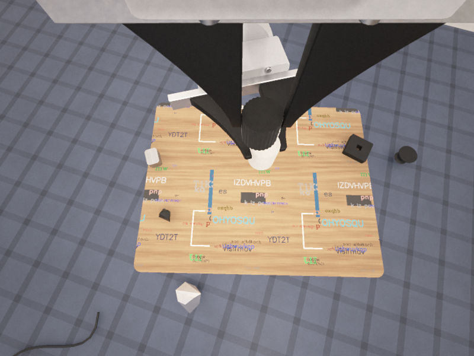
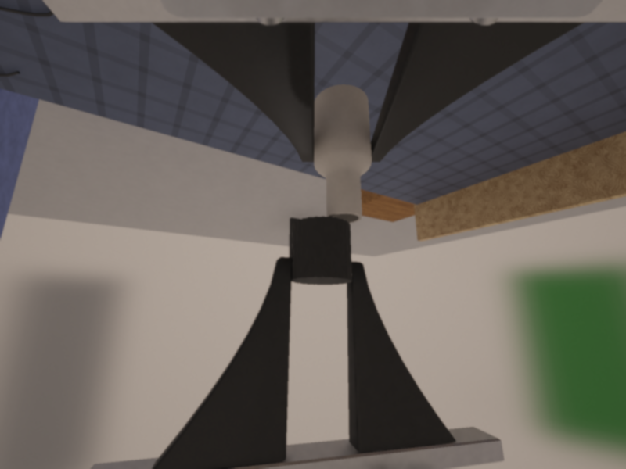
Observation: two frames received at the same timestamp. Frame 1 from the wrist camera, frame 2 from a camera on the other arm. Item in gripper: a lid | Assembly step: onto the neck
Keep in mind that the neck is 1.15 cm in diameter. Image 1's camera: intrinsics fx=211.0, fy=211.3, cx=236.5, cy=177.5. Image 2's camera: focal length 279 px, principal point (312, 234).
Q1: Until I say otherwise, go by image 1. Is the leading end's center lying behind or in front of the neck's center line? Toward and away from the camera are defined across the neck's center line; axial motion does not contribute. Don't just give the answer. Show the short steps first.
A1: Image 1: leading end at (259, 134), neck at (270, 128)
Image 2: leading end at (321, 226), neck at (344, 218)
Let g be the gap along the axis, d the offset away from image 1's camera, and s the offset to the right in image 1
s ≈ -5.0 mm
In image 1 it looks -4.6 mm out along the axis: 0.51 g + 0.86 d + 0.03 s = -4.6
In image 2 it looks 2.2 mm out along the axis: 0.95 g - 0.25 d + 0.18 s = 2.2
Solving: g = 1.6 mm, d = -6.1 mm
Answer: in front
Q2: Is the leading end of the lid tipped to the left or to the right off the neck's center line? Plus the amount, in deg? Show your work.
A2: Leading end at (259, 134)
10 mm back along its center line: (260, 124)
If it were straight, that would be at (261, 124)
The difference has a component of 0.5 px to the left
At about 2.03 px/mm, that's 0.5 / 2.03 = 0.2 mm
Its rear end leans asin(0.2 / 10) = 1° that way, so its leading end points to the right
Answer: 1° right
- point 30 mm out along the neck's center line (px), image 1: (281, 91)
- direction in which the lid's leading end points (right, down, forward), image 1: [0.01, 0.30, 0.95]
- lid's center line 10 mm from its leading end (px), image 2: (321, 255)
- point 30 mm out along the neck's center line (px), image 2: (347, 314)
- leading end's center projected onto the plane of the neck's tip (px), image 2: (321, 221)
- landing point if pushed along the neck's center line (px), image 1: (258, 135)
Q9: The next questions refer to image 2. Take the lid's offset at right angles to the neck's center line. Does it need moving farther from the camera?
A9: No.
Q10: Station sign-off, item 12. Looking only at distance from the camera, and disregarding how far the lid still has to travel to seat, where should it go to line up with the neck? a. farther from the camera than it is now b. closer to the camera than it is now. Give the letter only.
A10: b
